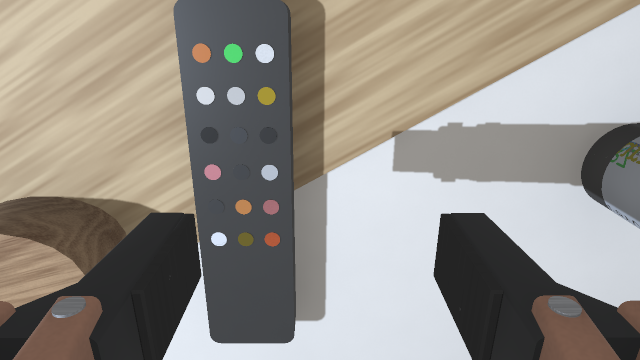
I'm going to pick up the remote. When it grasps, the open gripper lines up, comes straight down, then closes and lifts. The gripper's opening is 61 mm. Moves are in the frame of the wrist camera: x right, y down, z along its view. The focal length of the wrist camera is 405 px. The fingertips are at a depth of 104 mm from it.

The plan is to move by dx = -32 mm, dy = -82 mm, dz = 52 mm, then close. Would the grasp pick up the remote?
Yes

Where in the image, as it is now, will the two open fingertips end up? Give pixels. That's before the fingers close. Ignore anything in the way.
(155, 10) and (314, 11)

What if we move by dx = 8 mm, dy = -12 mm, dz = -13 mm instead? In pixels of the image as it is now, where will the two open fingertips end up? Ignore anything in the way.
(219, 199) and (489, 199)

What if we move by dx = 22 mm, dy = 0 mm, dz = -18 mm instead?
(278, 258) and (565, 258)
